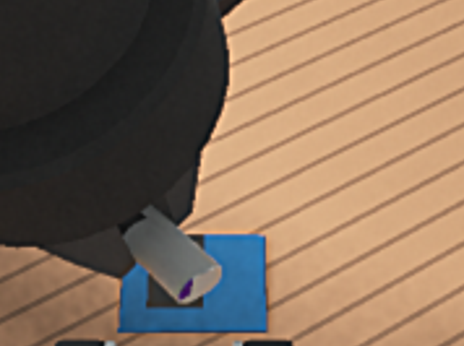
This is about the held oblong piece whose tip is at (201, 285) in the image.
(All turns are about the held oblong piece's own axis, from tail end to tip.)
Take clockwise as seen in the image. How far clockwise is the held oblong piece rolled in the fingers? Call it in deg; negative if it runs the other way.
27.2
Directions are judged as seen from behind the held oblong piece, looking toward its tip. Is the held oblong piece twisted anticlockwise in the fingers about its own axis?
yes
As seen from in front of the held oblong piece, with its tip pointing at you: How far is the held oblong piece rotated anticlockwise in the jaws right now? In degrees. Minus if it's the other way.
-27.2
